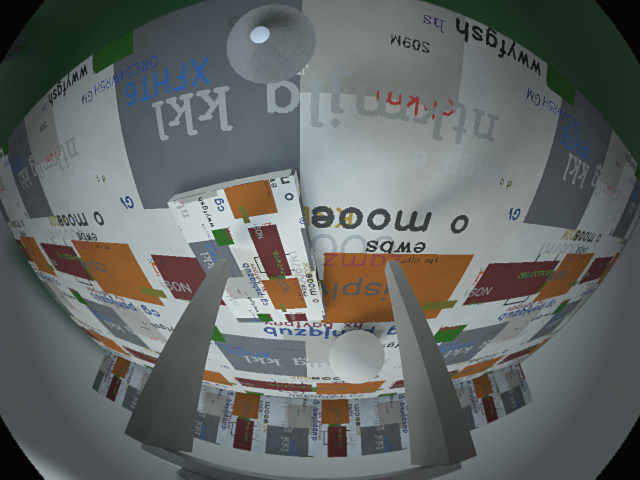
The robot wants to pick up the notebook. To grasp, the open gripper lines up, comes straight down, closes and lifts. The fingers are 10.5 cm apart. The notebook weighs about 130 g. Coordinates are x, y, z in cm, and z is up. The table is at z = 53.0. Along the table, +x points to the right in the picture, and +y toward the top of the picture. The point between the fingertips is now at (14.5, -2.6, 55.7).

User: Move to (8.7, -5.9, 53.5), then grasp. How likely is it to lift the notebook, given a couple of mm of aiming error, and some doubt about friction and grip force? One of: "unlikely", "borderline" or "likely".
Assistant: unlikely
